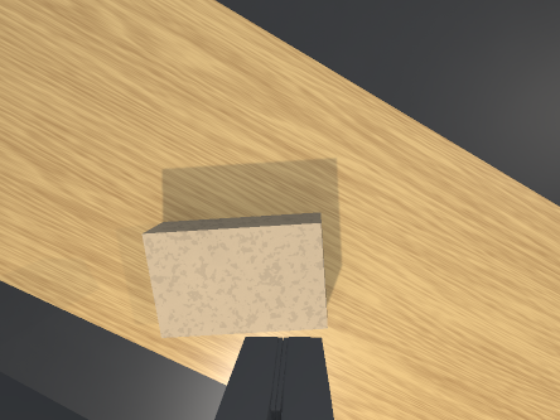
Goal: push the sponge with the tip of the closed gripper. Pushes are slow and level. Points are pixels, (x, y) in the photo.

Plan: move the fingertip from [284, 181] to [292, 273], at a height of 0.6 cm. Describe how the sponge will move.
It slides, and turns clockwise by about 40° (seen from above).
